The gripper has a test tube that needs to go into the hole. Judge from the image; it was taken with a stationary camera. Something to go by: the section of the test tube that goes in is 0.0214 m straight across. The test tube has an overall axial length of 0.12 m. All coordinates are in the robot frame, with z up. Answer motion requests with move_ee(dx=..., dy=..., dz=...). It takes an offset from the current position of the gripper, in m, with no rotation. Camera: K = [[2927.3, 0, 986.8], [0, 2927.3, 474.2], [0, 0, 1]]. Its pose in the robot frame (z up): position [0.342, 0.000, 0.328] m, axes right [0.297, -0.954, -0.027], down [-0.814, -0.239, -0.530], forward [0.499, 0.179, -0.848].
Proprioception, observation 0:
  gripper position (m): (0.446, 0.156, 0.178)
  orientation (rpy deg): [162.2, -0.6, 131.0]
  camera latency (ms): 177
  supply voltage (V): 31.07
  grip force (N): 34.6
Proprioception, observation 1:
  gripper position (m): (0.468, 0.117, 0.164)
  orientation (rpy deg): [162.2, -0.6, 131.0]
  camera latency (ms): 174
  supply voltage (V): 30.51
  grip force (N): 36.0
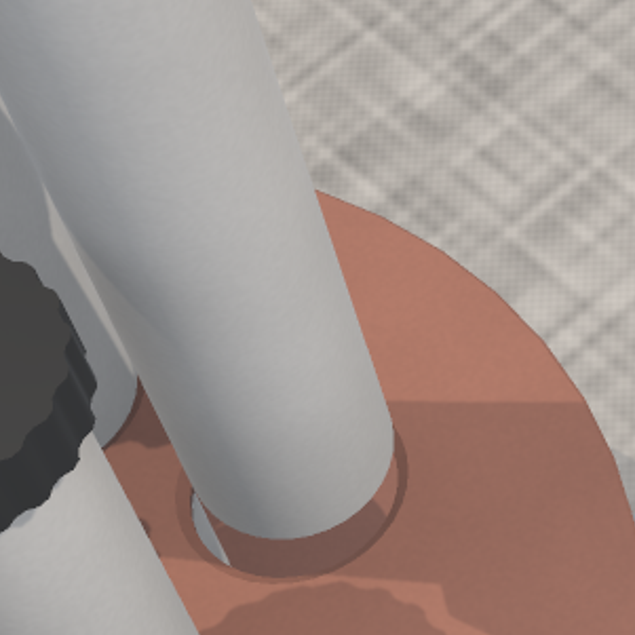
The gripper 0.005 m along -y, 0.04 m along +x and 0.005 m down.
move_ee(dx=0.040, dy=-0.005, dz=-0.005)
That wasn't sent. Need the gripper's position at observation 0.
(0.446, 0.156, 0.178)
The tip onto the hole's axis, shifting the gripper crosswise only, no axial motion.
move_ee(dx=0.000, dy=0.002, dz=0.000)
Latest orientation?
[162.2, -0.6, 131.0]
